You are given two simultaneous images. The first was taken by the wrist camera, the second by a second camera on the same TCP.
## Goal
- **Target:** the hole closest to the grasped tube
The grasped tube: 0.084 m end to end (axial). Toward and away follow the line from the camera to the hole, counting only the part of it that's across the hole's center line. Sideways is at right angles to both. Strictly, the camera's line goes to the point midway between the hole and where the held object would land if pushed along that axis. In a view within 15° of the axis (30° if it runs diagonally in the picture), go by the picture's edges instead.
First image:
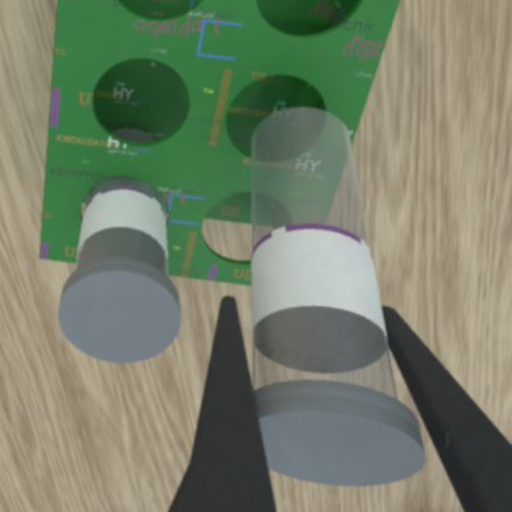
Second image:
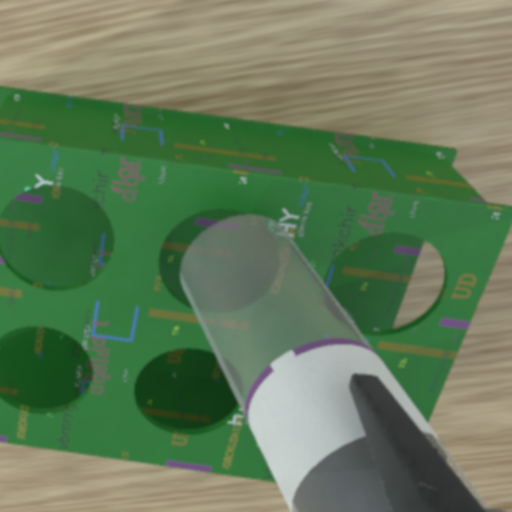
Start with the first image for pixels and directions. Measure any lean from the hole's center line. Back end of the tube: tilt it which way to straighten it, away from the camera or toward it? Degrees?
Toward the camera, 10°
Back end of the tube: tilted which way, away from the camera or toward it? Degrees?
Away from the camera, 10°
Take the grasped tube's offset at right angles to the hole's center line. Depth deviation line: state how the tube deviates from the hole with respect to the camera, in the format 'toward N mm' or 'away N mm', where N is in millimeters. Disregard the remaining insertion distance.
away 4.6 mm
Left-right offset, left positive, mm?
-3.6 mm
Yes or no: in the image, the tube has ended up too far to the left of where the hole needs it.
No
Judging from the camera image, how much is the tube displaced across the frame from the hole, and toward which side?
3.6 mm toward the right
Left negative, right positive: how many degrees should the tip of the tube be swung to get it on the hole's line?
-13°
